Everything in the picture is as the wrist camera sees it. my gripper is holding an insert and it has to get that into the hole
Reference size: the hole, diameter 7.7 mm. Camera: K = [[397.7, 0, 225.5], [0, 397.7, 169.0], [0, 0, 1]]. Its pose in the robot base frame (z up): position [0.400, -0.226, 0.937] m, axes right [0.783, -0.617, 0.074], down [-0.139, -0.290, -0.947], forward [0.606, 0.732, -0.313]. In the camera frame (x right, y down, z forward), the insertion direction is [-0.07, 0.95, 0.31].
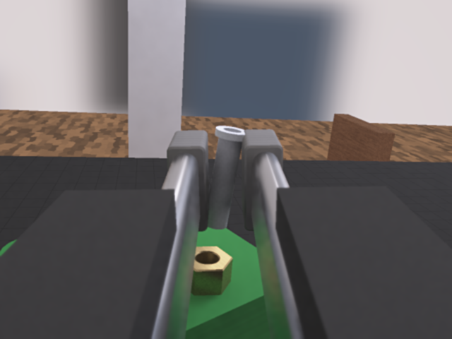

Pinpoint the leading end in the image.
[215, 224]
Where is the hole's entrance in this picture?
[207, 257]
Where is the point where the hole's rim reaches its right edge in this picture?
[219, 258]
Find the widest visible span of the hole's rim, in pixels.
24 px
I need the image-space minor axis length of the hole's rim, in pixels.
13 px
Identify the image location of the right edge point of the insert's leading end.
[226, 226]
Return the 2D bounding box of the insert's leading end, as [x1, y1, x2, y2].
[204, 219, 226, 229]
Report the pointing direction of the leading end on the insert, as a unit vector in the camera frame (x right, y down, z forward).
[-0.17, 0.94, 0.29]
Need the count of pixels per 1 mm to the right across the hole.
3.2
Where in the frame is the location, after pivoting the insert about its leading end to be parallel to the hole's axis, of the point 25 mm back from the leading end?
[221, 145]
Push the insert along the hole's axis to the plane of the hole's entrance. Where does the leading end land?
[213, 258]
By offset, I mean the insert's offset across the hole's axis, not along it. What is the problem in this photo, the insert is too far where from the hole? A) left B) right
B
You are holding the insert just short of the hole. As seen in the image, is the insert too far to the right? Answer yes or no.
Yes
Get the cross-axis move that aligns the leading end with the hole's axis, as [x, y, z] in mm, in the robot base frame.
[-1.2, 1.5, 0.0]
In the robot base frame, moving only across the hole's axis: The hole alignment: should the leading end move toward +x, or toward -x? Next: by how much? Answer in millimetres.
-x, 1 mm
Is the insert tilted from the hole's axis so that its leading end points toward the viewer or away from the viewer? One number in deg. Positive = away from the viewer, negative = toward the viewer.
-1
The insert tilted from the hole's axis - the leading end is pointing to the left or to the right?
left
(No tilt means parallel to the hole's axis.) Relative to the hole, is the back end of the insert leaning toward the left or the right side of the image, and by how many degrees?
Toward the right side, 6 degrees
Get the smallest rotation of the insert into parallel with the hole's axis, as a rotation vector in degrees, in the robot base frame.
[-3, -5, 0]
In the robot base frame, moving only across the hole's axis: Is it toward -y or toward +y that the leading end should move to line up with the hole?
+y
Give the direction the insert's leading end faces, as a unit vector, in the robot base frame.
[-0.09, 0.04, -1.00]
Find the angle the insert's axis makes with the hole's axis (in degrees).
6°
